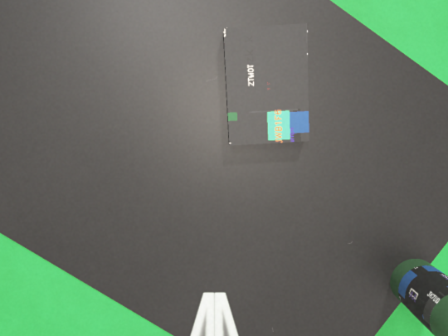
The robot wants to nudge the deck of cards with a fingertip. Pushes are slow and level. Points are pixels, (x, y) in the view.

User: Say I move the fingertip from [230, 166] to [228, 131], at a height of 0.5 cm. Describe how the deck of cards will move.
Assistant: It slides, and turns clockwise by about 10° (seen from above).
